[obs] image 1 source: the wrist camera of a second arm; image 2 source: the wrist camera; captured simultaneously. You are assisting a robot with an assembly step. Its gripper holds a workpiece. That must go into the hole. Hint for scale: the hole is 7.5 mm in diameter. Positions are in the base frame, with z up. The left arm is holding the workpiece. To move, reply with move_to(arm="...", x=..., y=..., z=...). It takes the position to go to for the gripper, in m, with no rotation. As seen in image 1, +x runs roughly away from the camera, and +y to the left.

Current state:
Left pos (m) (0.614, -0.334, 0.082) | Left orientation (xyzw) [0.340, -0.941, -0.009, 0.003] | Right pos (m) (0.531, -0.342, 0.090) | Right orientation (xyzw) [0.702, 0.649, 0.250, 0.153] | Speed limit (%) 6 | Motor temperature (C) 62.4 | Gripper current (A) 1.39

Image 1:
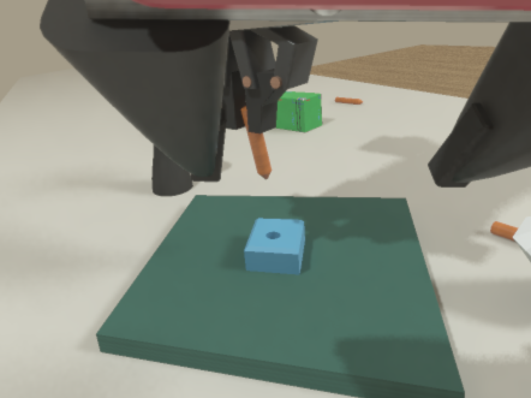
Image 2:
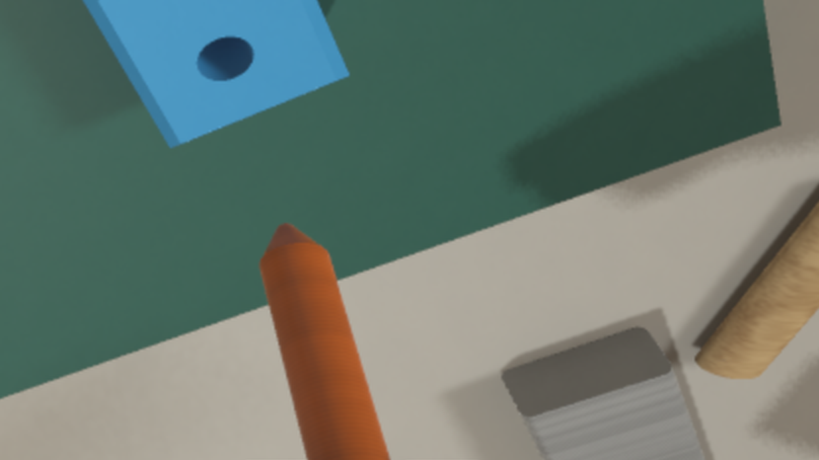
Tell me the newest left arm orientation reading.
[0.340, -0.941, -0.009, 0.003]

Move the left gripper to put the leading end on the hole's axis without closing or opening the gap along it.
move_to(arm="left", x=0.612, y=-0.335, z=0.082)

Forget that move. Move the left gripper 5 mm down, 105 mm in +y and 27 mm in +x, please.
move_to(arm="left", x=0.641, y=-0.229, z=0.077)
